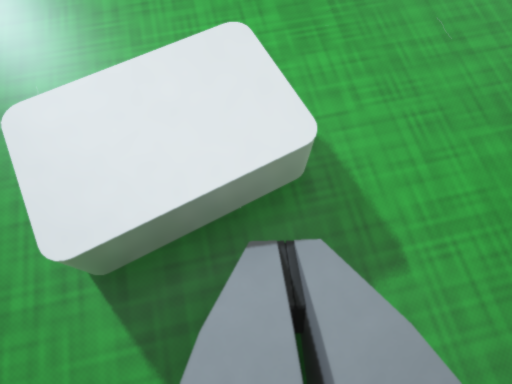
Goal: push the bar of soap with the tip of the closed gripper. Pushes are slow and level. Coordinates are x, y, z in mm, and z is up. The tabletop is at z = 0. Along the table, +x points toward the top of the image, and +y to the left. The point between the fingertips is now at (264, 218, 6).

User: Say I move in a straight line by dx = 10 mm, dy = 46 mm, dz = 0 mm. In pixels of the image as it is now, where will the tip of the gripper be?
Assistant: (132, 221)

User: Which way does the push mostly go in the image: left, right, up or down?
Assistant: left

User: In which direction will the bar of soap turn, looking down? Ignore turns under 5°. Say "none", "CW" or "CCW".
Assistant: CW
